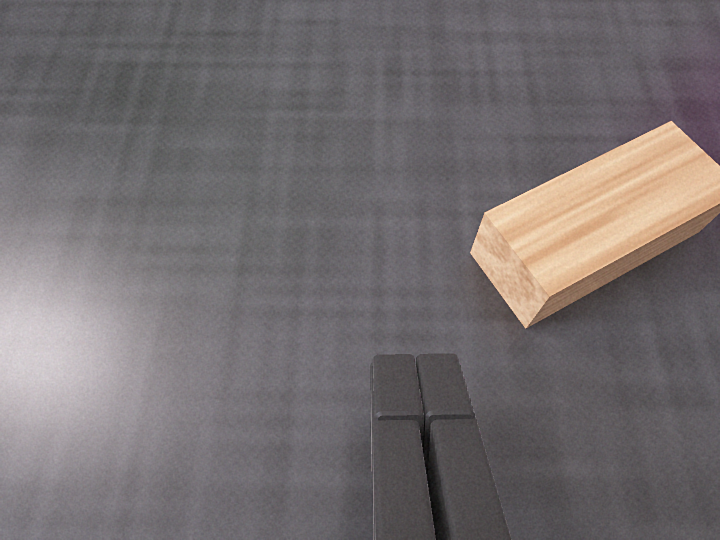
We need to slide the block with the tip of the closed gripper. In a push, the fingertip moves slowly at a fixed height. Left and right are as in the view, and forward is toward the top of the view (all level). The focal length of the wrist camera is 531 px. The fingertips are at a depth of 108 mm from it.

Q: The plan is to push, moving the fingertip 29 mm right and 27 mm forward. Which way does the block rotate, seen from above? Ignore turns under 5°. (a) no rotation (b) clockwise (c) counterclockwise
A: a
